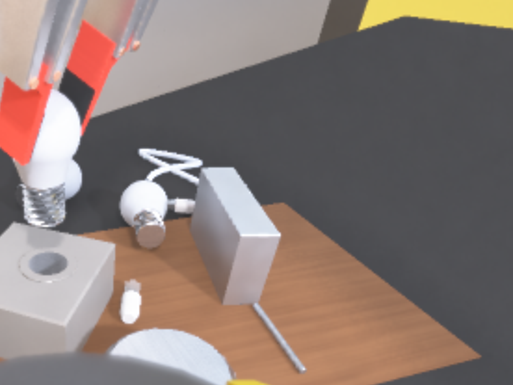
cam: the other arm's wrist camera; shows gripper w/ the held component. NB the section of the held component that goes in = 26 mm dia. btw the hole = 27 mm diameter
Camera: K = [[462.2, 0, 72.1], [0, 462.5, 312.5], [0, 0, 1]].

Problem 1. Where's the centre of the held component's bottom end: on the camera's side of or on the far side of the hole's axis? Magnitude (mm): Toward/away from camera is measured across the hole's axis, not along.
camera's side, 0.2 mm
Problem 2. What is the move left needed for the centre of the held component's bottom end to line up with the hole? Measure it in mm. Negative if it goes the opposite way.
-0.3
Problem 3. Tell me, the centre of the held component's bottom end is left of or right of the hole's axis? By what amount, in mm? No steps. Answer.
left, 0.3 mm
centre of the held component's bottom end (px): (45, 217)
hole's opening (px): (48, 263)
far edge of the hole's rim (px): (47, 252)
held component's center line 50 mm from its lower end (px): (41, 138)
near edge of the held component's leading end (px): (45, 227)
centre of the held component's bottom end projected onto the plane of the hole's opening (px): (47, 263)
